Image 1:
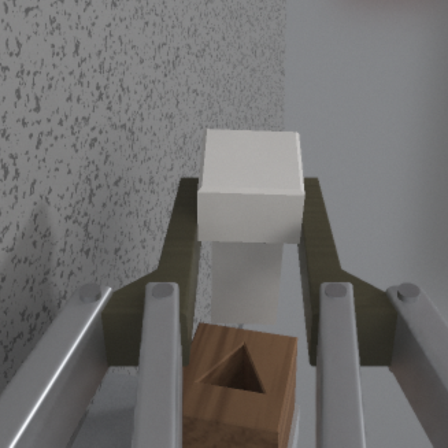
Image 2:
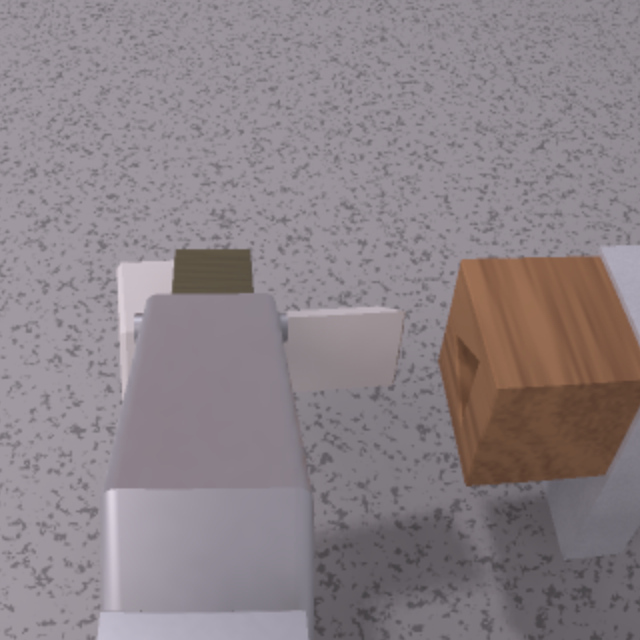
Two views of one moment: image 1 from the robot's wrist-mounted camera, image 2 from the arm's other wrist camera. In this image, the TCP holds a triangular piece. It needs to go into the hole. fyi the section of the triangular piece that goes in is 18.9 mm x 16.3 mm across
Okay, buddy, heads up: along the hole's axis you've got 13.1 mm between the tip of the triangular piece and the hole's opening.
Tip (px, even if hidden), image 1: (243, 310)
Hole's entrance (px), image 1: (235, 371)
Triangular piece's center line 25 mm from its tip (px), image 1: (246, 249)
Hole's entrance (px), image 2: (463, 373)
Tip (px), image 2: (393, 334)
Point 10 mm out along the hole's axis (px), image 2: (416, 375)
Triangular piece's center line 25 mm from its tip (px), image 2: (277, 341)
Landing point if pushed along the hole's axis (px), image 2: (453, 332)
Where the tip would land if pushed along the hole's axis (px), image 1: (243, 342)

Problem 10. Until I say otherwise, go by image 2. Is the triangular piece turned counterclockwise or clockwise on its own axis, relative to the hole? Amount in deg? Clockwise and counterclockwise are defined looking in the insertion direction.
12° counterclockwise

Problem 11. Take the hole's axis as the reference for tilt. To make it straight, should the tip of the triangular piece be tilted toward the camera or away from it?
The tip should be tilted 7° toward the camera.

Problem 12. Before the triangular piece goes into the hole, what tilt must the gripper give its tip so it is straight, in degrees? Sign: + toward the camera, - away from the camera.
+7°

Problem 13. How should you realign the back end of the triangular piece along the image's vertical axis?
Tilt it up

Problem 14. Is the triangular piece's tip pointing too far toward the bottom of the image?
No

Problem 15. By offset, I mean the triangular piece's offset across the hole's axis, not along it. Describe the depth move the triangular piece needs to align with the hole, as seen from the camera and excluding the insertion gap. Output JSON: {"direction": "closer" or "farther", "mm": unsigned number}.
{"direction": "closer", "mm": 7.6}

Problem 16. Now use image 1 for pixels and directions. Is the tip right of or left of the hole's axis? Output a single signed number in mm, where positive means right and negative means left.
2.6

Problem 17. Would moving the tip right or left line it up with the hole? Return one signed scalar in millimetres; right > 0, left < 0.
-2.6
